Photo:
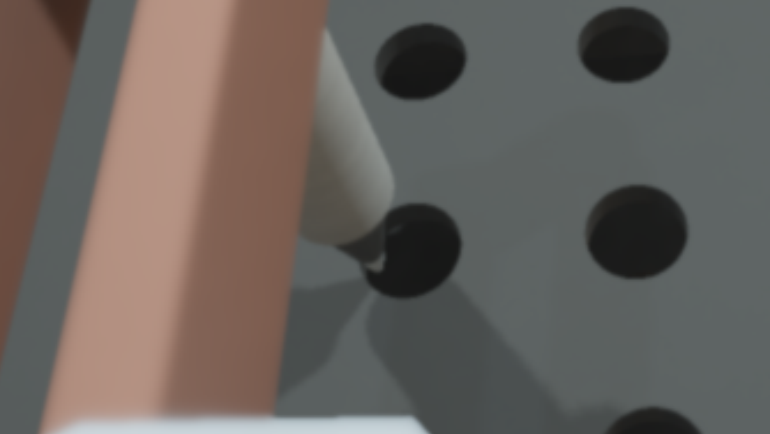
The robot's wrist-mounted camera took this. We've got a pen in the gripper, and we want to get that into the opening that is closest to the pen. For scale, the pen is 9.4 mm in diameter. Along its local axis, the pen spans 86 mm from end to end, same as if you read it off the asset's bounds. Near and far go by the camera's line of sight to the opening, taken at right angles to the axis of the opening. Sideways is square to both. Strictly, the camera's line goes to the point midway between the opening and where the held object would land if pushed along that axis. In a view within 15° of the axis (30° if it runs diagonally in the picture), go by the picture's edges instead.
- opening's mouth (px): [410, 249]
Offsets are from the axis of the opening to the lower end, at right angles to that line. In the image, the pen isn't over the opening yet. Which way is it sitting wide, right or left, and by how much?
Left, 3.4 mm
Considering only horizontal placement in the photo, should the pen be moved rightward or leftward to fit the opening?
It should be moved rightward.
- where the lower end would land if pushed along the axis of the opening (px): [381, 273]
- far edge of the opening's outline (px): [391, 208]
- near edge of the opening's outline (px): [429, 292]
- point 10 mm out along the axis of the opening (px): [389, 199]
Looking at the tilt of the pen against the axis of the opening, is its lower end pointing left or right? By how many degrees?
1° right
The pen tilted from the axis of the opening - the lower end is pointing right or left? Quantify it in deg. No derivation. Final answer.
1° right
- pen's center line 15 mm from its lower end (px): [338, 192]
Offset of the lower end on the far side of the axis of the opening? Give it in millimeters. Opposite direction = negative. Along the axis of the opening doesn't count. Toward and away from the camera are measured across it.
-1.0
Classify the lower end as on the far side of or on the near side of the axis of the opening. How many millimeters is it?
1.0 mm to the near side
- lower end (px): [377, 266]
